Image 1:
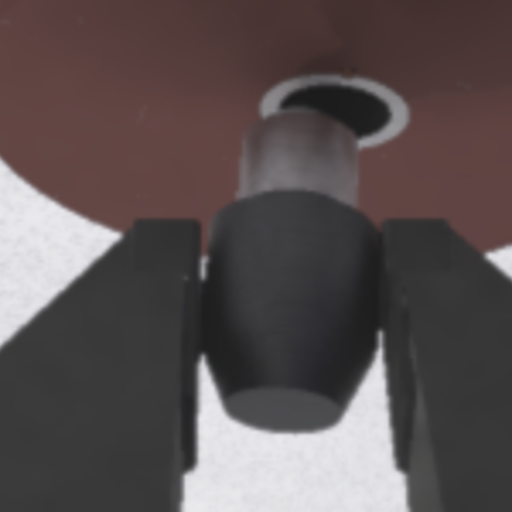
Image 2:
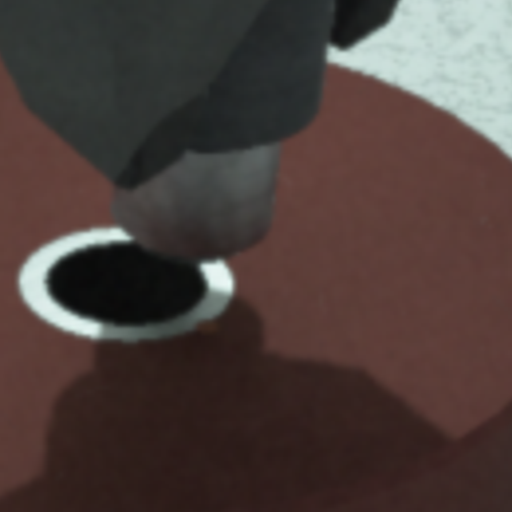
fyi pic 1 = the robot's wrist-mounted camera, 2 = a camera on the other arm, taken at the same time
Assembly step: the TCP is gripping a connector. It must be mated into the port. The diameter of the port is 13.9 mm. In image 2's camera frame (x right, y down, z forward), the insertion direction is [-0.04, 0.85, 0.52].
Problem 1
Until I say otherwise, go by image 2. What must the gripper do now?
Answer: Tilt the connector's back end 2.8° left and 2.5° away from the camera, pivoting on its leading end. Move the connector 5.1 mm left and 0.7 mm toward the camera. Then slide it straight in.
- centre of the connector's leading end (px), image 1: (301, 130)
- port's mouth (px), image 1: (334, 113)
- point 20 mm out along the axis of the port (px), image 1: (325, 266)
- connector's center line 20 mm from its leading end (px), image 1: (291, 284)
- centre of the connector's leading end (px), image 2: (189, 233)
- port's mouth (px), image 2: (126, 283)
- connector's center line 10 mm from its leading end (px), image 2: (200, 131)
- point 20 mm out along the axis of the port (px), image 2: (132, 71)
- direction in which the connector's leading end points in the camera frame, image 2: [-0.09, 0.83, 0.55]
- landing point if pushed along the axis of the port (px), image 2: (187, 280)
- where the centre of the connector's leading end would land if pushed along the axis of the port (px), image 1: (304, 96)
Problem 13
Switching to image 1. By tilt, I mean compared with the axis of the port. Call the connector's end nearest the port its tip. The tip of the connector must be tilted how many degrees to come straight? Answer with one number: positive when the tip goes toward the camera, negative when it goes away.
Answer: +3.7°
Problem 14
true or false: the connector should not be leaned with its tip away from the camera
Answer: true
